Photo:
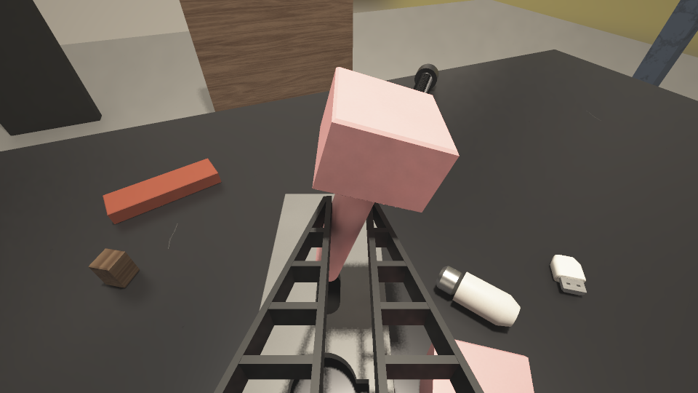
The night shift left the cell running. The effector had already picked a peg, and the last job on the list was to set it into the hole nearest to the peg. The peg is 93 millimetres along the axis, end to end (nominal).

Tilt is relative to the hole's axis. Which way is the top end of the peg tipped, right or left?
It's tipped right.
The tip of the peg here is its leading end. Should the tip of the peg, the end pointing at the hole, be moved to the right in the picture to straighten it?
Yes
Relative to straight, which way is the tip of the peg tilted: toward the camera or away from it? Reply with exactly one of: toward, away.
away
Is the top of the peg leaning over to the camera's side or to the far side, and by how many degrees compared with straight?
To the camera's side, 2 degrees.
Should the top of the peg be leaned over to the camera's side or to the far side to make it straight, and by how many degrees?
To the far side, 2 degrees.
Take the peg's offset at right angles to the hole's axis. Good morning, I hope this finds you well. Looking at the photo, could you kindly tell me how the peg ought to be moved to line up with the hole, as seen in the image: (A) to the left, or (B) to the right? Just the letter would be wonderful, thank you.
A
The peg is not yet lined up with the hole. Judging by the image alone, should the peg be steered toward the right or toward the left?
Toward the left
